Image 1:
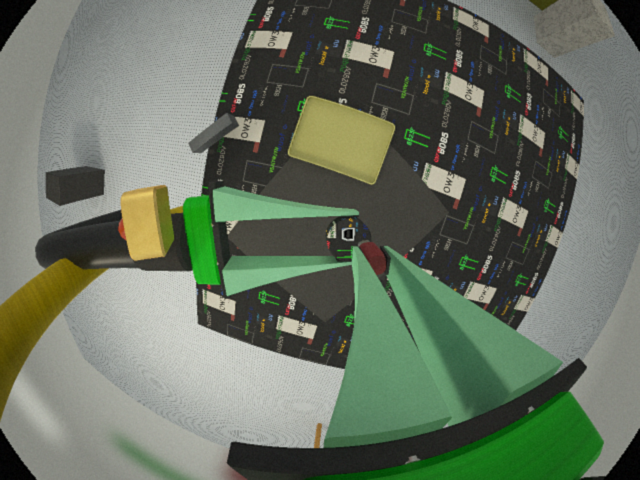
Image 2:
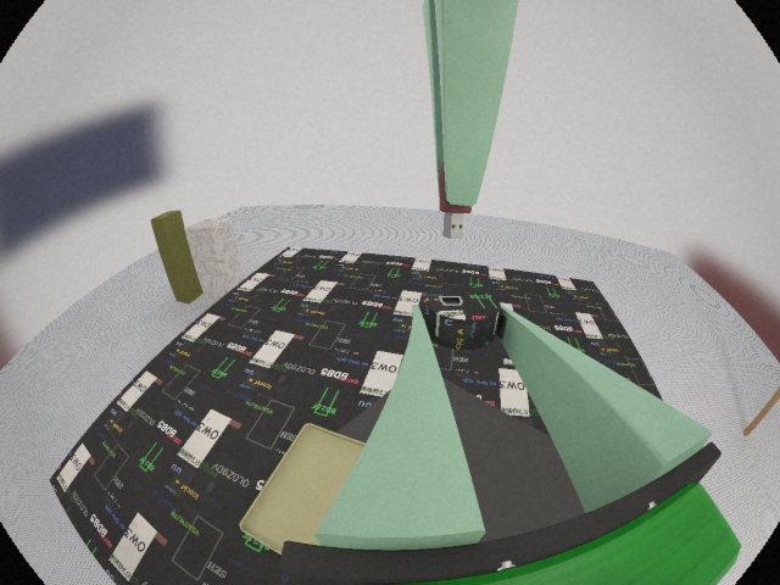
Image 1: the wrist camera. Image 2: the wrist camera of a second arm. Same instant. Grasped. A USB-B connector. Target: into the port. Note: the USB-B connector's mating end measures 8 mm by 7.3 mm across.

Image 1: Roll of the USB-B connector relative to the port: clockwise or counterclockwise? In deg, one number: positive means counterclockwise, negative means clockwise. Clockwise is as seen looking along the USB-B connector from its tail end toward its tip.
8
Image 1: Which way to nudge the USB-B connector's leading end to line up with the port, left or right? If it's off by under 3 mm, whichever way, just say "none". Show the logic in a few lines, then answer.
Tip at (363, 245), port at (348, 234)
Gap along the axis ≈ 29.0 mm
Pushed straight in, it lands at (355, 234)
Its miss has a component of 7.3 px right
Scale that way ≈ 1.19 px/mm
Offset = 7.3 / 1.19 = 6.1 mm
So: Left
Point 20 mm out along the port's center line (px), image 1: (352, 241)
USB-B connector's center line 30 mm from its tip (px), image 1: (374, 262)
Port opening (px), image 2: (451, 300)
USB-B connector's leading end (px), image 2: (453, 237)
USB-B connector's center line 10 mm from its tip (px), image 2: (454, 216)
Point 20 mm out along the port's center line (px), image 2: (454, 260)
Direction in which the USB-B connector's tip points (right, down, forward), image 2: [0.00, 0.92, 0.39]
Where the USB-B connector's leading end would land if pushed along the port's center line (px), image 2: (449, 295)
